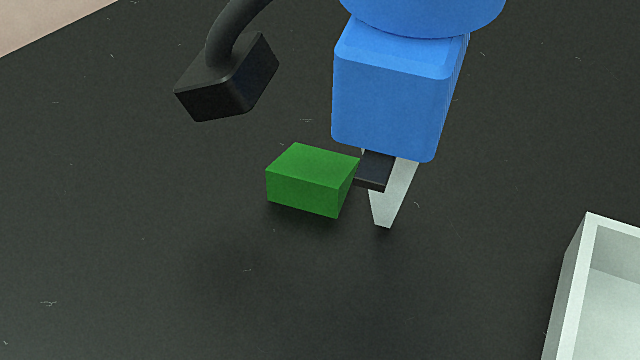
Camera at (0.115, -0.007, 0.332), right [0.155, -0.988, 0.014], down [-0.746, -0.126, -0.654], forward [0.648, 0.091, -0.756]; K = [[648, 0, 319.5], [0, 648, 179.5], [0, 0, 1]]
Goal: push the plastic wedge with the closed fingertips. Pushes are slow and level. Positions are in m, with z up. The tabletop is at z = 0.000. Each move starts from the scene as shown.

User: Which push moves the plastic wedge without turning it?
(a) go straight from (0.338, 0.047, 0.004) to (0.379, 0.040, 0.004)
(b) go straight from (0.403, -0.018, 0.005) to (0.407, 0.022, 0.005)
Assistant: (a)

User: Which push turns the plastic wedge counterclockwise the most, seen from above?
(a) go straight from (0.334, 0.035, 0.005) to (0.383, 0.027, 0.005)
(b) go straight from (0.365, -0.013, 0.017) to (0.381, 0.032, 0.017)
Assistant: (a)

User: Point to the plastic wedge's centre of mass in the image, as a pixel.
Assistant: (311, 177)

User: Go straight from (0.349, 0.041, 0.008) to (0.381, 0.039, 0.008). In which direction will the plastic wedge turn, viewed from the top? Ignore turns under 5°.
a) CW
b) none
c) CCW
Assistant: b

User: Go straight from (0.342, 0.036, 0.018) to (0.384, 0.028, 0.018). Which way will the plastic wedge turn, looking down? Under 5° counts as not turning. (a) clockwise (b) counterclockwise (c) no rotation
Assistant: b
